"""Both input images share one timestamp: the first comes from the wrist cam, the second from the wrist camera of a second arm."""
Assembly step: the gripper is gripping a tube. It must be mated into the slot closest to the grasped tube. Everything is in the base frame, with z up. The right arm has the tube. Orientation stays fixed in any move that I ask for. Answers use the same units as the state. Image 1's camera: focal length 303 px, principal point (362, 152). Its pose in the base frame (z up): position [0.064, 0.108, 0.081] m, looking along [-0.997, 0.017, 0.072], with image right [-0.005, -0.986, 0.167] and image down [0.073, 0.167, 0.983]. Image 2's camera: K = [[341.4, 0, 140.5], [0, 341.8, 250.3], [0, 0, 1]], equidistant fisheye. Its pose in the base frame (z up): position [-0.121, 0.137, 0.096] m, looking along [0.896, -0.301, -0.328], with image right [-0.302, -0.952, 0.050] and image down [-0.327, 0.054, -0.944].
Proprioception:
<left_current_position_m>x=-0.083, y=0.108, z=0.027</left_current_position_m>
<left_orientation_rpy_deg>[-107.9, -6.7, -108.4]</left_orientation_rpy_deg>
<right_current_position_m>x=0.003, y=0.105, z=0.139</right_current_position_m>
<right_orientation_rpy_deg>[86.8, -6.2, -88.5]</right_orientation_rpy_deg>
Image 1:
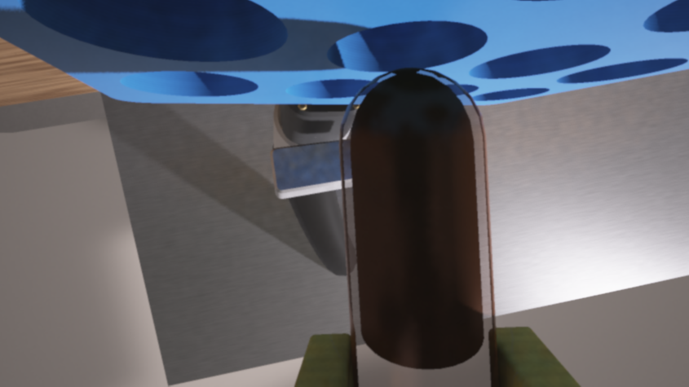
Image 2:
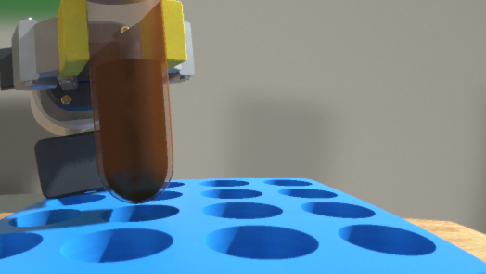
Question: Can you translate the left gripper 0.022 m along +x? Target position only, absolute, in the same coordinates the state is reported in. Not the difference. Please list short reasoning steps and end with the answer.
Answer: Now at x=-0.083, y=0.108, z=0.027
Move by x=0.022, y=0.000, z=0.000
x: -0.083 + 0.022 = -0.061
y: 0.108 + 0.000 = 0.108
z: 0.027 + 0.000 = 0.027
Final answer: x=-0.061, y=0.108, z=0.027
